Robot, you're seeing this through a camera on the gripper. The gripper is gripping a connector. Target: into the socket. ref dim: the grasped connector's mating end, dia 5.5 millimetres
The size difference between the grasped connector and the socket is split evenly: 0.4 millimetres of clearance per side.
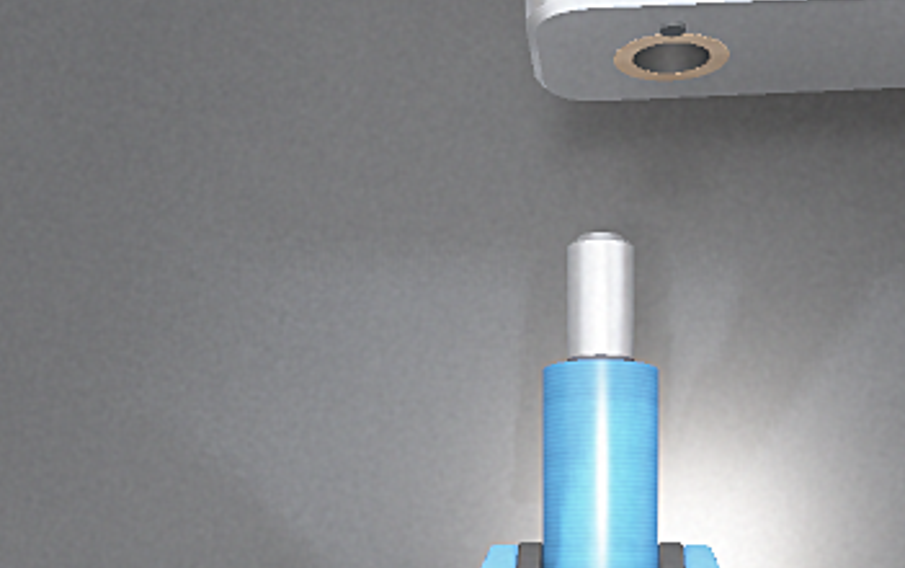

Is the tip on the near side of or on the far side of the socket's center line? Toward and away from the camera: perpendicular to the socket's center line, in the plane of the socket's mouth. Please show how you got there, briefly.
Tip at (600, 238), socket at (671, 57)
Gap along the axis ≈ 13.0 mm
Pushed straight in, it lands at (595, 86)
Its miss has a component of 25.5 px to the far side
Scale that way ≈ 4.8 px/mm
Offset = 25.5 / 4.8 = 5.3 mm
Final answer: Far side

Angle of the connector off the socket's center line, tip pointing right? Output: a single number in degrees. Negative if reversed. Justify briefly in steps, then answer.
Tip at (600, 238)
20 mm back along its center line: (600, 479)
If it were straight, that would be at (608, 479)
The difference has a component of 8.3 px left
At about 12.28 px/mm, that's 8.3 / 12.28 = 0.7 mm
Its tail end leans asin(0.7 / 20) = 2° that way, so its tip points right
Final answer: 2

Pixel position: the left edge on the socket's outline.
(632, 59)
